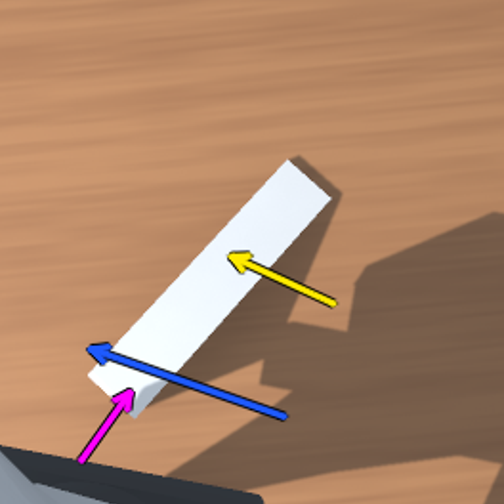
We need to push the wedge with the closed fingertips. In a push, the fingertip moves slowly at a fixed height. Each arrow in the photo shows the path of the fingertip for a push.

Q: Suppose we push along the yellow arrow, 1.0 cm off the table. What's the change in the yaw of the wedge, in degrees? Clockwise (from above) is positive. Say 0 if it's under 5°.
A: -21
